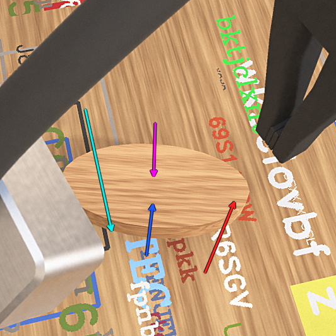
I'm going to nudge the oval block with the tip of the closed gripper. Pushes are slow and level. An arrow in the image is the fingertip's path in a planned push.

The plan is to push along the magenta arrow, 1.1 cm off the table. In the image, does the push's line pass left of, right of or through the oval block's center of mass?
Through it

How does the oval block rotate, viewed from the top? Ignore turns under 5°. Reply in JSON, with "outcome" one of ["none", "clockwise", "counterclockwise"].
{"outcome": "none"}
